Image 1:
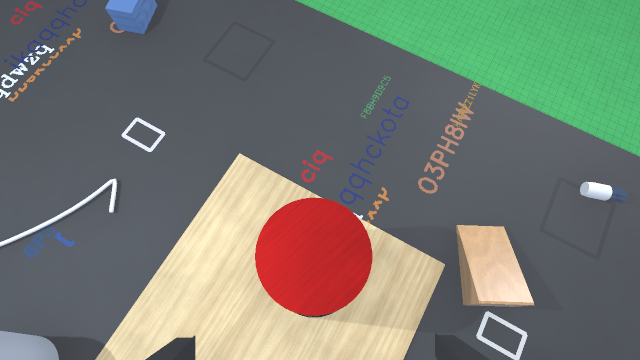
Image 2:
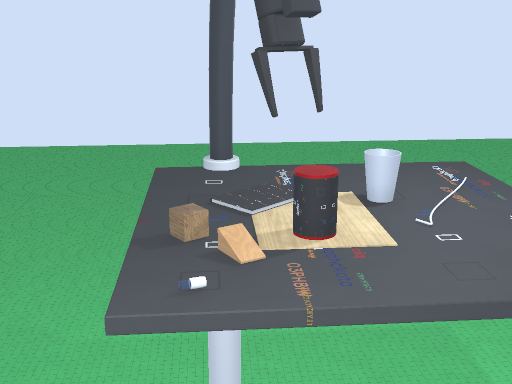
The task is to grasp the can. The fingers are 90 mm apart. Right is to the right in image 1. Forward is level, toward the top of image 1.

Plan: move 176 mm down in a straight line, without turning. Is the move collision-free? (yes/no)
yes
